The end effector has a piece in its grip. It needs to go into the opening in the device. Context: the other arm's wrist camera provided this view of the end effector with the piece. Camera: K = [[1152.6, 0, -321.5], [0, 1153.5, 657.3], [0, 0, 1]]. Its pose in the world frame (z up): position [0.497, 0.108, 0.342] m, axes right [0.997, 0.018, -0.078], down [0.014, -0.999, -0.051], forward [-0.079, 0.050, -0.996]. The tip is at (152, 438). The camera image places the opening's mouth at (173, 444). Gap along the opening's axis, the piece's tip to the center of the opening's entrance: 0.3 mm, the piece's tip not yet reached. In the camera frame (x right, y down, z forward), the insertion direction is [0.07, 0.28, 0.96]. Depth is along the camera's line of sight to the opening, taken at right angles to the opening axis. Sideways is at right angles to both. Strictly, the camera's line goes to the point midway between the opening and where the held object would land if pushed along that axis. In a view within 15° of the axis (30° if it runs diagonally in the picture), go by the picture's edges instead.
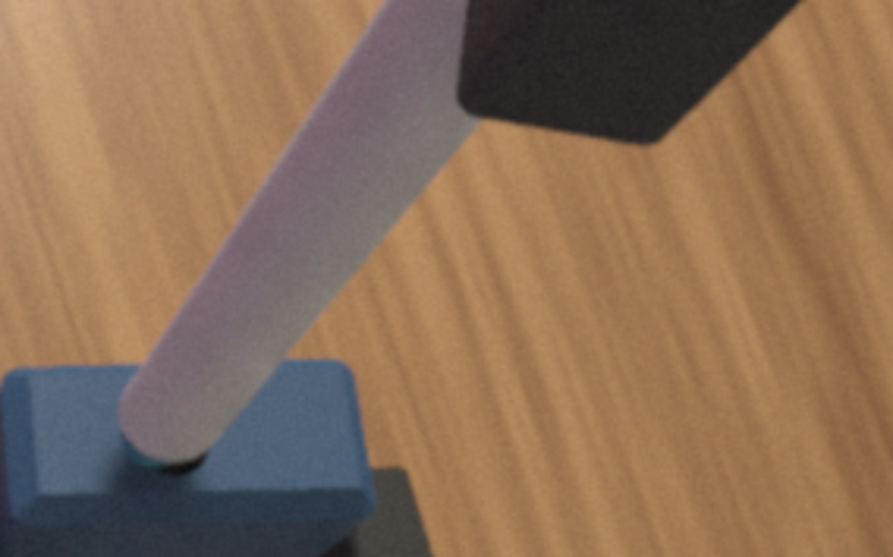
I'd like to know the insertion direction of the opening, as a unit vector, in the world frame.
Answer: [0.00, -0.23, -0.97]
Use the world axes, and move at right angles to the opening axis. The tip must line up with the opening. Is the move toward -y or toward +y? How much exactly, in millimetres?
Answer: 0.5 mm -y
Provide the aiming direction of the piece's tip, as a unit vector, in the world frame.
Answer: [0.01, -0.19, -0.98]
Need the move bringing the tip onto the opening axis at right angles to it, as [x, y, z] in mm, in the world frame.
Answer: [2.1, -0.5, 0.1]
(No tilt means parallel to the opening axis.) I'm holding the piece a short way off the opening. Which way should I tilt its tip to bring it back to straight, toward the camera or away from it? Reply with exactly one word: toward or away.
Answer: toward
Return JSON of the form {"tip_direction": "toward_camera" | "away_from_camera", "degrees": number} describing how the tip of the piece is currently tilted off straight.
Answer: {"tip_direction": "away_from_camera", "degrees": 2}
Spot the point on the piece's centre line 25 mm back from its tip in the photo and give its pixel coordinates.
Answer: (250, 306)
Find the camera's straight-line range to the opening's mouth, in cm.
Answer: 12.8 cm
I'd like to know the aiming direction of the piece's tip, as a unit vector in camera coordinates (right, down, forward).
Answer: [0.08, 0.24, 0.97]
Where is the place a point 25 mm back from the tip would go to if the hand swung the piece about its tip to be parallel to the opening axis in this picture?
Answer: (252, 294)
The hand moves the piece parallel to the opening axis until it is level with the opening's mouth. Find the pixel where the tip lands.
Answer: (151, 439)
